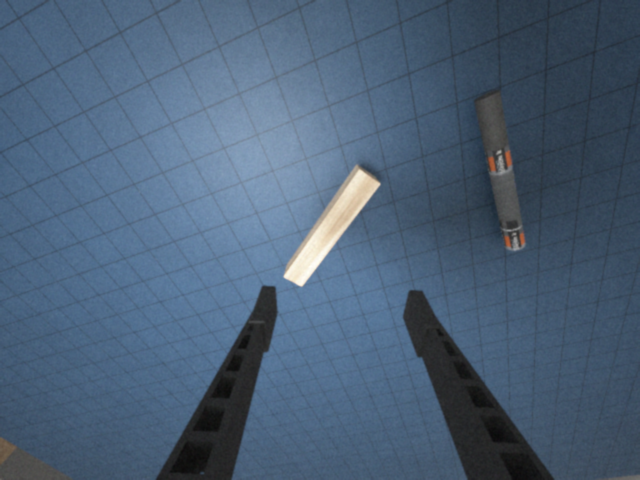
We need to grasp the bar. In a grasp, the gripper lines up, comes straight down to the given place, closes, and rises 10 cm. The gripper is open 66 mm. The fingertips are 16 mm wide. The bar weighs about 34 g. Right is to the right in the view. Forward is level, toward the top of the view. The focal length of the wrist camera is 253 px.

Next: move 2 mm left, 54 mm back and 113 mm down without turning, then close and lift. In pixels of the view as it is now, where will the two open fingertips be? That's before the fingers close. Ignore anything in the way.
[298, 266] and [363, 268]

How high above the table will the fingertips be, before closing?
11 mm

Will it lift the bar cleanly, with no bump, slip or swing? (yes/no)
no

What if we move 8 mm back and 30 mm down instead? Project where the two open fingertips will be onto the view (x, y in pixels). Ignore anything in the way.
[286, 277] and [390, 280]

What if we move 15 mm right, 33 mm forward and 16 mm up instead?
[301, 262] and [467, 267]

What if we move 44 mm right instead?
[361, 301] and [491, 305]

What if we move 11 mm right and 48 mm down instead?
[305, 253] and [402, 255]

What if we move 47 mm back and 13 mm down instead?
[286, 343] and [388, 346]

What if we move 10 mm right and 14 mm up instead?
[292, 320] and [434, 324]

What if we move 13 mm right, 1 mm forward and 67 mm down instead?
[310, 239] and [398, 241]

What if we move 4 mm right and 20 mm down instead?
[289, 276] and [402, 279]
